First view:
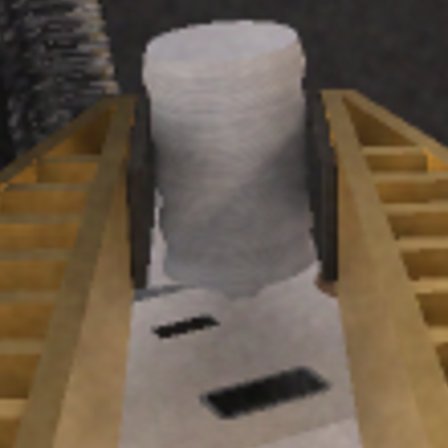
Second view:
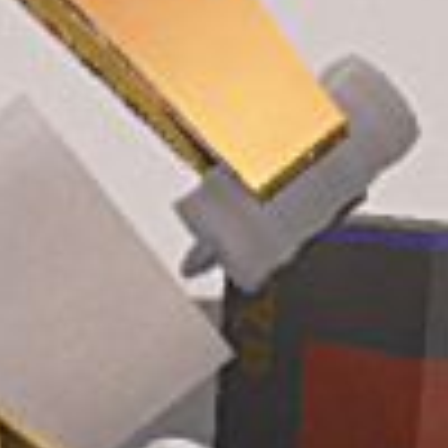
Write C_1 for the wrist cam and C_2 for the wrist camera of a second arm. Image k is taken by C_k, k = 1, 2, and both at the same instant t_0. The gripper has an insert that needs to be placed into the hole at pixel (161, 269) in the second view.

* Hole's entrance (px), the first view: [185, 326]
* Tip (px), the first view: [242, 297]
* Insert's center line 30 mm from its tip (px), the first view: [223, 67]
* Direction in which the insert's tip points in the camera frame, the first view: [0.07, 0.94, 0.33]
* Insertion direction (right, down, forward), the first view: [0.02, 0.97, 0.25]
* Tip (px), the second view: [181, 275]
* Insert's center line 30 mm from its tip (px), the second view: [362, 114]
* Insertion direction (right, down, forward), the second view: [-0.77, 0.62, 0.11]
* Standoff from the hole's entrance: 1 mm
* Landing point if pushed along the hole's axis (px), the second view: [173, 282]
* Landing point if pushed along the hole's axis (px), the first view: [242, 308]
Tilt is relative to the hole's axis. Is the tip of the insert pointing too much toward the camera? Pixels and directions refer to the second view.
Yes
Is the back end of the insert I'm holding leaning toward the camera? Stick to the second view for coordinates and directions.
No.
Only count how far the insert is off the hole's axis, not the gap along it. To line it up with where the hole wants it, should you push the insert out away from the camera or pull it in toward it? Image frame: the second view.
Push out
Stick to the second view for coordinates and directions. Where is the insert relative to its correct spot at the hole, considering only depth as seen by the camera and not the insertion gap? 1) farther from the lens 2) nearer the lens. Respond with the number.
2
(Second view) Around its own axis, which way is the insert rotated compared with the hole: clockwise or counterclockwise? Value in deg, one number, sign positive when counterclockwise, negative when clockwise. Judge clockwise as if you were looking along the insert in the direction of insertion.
-22.1
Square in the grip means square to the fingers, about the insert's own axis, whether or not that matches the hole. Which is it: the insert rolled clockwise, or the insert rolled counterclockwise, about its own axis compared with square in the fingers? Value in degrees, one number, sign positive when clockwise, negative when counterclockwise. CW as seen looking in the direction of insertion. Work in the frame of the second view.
-5.8
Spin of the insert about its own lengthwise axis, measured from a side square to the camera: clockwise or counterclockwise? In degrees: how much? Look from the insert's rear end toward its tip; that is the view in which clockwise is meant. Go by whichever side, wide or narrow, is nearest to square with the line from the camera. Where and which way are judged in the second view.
Unclear from this view: somewhere between 40.0° clockwise and 3.0° clockwise. I'd look again from closer, or from another side.
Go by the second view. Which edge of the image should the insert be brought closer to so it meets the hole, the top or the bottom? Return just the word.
top
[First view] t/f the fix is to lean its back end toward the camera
false
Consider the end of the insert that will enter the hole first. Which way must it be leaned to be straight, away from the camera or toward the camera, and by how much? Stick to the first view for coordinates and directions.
Toward the camera, 4.5°
